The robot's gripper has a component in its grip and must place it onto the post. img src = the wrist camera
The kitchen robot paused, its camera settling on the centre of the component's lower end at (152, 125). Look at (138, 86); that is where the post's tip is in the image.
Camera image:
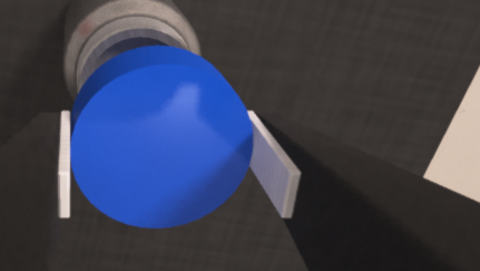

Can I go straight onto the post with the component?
Yes. It's lined up and straight, so push it straight on.
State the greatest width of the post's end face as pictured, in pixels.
118
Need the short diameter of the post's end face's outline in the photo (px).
109
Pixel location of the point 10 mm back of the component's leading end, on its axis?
(157, 140)
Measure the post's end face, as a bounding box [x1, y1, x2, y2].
[79, 28, 196, 139]
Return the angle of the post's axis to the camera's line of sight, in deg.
21.1
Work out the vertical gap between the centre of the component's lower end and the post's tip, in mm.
33
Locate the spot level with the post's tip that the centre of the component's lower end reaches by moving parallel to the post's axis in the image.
(139, 85)
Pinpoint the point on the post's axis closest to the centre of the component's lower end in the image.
(150, 126)
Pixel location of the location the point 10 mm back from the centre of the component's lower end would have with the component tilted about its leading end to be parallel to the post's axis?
(157, 140)
